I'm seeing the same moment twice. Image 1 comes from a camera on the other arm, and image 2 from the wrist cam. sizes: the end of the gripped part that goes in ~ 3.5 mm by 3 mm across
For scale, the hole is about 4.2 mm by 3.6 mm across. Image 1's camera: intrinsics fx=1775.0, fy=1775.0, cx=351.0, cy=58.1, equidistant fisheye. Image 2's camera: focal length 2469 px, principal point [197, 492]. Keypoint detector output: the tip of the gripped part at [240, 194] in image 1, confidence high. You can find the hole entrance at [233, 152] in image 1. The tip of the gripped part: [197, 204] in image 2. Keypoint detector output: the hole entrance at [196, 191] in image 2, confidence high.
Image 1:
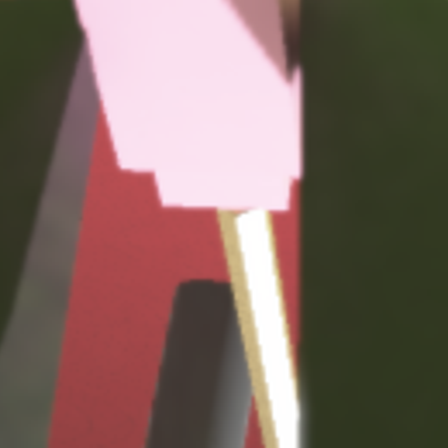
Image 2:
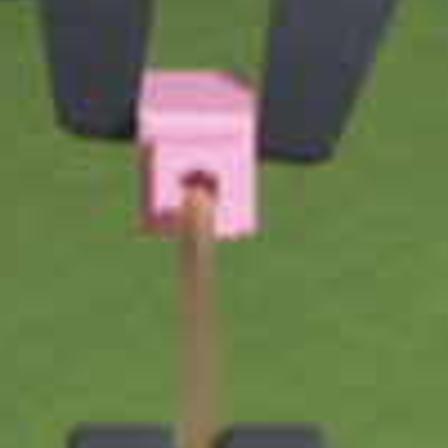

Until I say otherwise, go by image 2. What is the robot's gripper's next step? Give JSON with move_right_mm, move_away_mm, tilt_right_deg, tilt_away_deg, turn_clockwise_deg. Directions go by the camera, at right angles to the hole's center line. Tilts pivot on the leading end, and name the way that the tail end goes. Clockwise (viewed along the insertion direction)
{"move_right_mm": 0.0, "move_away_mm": 0.0, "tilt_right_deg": 0, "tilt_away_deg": 0, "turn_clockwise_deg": 0}
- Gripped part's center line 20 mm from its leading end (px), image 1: [267, 346]
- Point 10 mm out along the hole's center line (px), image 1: [248, 239]
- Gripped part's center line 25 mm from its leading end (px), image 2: [197, 289]
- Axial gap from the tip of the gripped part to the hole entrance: 5 mm
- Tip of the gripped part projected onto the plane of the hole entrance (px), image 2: [196, 191]
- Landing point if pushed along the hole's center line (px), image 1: [233, 152]
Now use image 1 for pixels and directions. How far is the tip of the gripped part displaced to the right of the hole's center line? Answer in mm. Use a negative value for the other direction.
0
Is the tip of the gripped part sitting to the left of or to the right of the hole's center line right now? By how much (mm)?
0 mm
